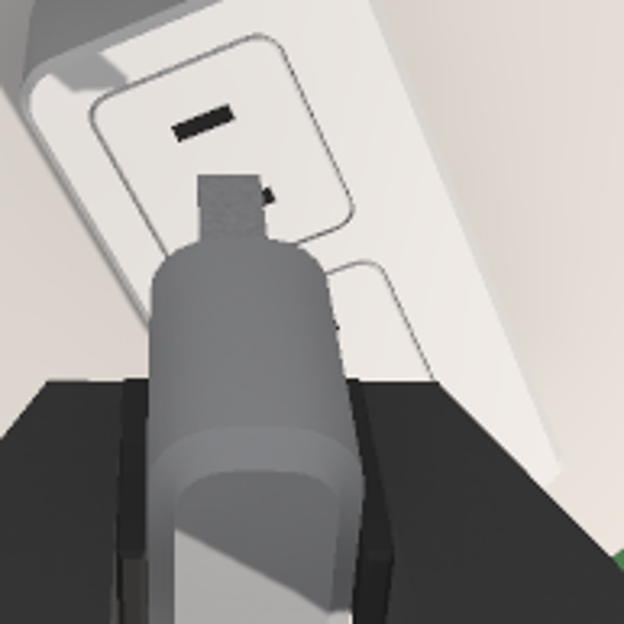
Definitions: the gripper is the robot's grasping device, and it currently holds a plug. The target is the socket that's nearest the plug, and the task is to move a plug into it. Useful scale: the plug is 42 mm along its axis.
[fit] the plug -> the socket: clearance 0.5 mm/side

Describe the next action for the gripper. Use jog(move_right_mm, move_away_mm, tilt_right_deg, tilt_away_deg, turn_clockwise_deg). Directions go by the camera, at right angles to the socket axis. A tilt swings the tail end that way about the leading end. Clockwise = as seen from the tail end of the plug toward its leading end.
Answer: jog(0.8, 3.2, 3, 0, -24)
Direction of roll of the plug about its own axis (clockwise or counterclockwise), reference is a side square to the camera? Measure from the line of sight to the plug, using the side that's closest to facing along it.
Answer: Clockwise
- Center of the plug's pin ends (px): (226, 228)
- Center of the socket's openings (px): (224, 164)
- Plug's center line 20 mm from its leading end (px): (237, 367)
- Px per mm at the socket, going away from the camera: 7.1
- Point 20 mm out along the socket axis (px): (242, 274)
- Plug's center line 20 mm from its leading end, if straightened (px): (247, 365)
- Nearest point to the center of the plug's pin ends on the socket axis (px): (238, 251)
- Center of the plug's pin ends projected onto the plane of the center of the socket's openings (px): (214, 142)
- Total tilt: 3 deg
